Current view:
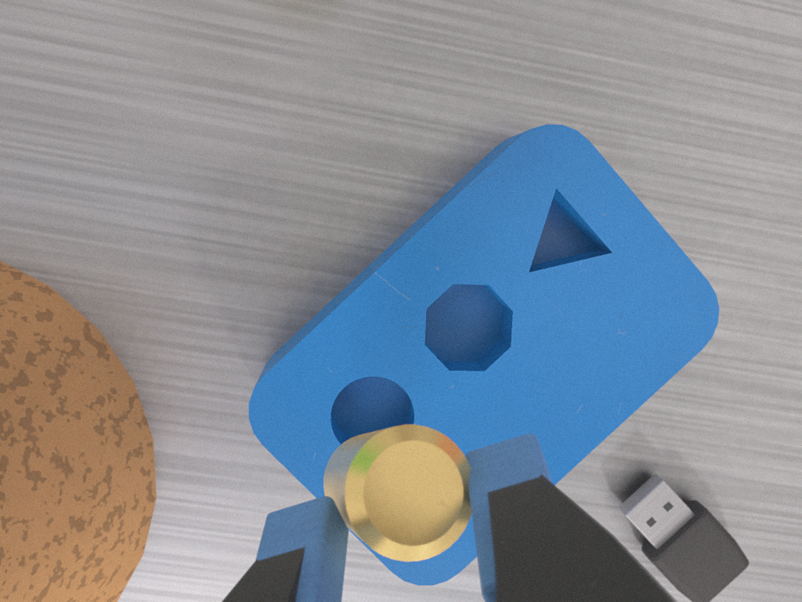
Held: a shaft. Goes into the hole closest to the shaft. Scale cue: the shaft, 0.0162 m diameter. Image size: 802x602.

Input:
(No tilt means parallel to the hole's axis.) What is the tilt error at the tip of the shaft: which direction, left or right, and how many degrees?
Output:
Left, 8°

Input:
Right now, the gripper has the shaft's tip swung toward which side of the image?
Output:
Left

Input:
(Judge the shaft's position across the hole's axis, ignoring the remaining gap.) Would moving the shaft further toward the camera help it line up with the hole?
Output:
Yes

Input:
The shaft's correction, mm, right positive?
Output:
2 mm

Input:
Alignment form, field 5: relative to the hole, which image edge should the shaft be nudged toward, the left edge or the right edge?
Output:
Right edge

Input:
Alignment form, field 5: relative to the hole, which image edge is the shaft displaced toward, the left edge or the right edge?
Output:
Left edge

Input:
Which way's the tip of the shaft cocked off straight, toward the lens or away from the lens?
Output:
Away

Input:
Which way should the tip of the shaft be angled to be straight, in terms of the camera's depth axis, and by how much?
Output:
Toward the camera, 18°
